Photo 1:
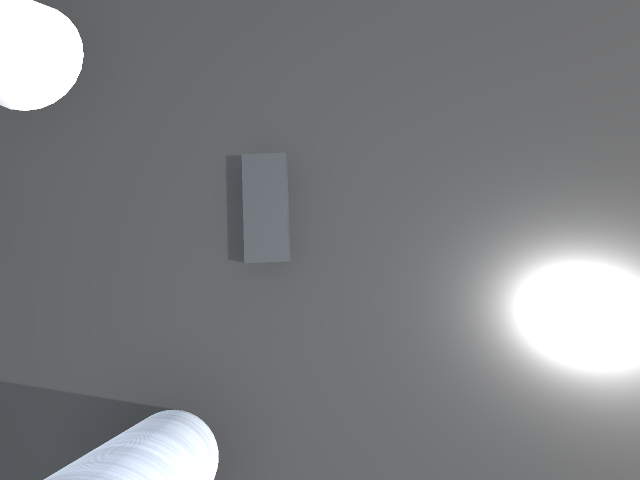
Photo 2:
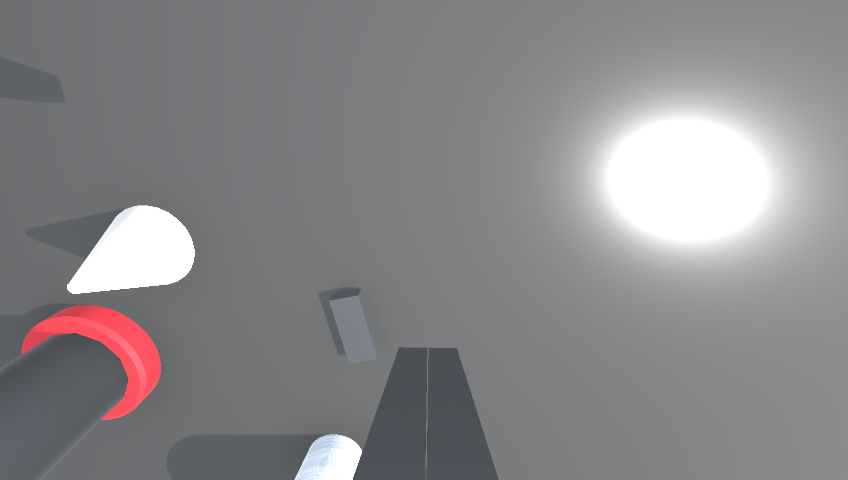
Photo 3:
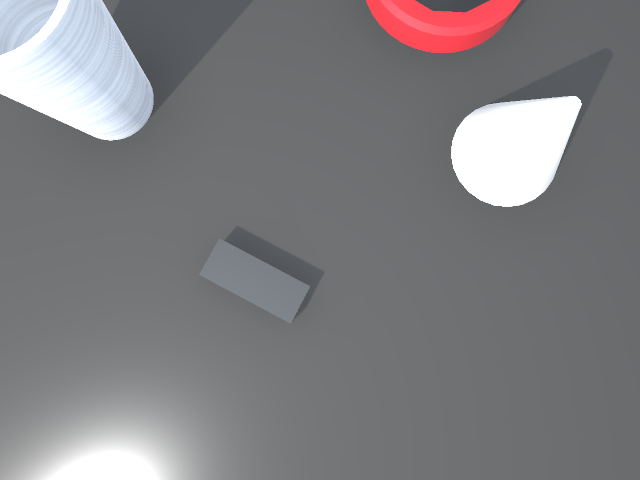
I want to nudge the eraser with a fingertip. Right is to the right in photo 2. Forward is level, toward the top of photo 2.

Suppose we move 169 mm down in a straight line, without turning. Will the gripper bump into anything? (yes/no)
no
